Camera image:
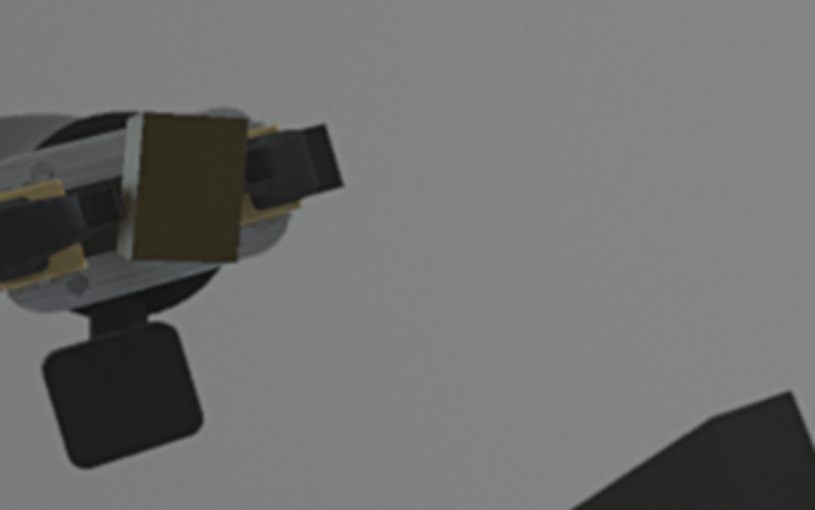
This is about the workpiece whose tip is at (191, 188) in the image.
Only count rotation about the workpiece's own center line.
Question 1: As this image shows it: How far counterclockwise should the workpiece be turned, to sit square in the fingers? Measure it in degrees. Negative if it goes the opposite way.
19
